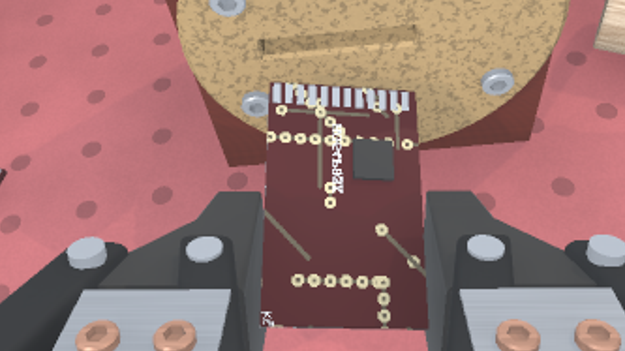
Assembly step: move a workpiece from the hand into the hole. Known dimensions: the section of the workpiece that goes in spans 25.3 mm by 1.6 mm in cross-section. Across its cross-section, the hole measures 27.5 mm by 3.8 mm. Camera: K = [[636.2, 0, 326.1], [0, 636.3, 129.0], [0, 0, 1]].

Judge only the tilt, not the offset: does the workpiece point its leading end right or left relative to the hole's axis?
right

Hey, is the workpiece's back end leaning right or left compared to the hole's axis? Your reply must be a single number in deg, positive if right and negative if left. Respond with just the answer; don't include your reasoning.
-3

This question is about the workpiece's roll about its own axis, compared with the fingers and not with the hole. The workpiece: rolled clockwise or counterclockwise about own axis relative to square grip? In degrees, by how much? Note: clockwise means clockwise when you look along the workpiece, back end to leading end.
10° clockwise

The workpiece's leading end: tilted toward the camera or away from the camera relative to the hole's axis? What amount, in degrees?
15° toward

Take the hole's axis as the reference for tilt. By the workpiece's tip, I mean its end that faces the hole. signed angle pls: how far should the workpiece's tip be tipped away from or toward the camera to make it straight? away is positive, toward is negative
+15°

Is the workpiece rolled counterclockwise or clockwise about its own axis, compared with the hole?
clockwise

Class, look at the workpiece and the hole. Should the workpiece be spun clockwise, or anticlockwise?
anticlockwise

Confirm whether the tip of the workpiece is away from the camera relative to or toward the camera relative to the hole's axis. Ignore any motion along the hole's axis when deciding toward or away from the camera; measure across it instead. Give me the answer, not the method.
away
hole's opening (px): (338, 42)
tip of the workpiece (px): (343, 87)
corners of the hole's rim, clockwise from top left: (260, 42), (416, 27), (416, 43), (264, 57)
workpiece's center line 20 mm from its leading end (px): (344, 200)
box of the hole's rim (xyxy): [260, 27, 416, 57]
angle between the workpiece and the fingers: 39°
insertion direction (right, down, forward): [-0.04, -0.79, 0.62]
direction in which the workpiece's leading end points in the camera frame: [0.00, -0.92, 0.39]
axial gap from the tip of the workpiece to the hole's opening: 9.0 mm
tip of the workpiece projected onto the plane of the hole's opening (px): (340, 50)
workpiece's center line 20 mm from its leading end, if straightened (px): (350, 185)
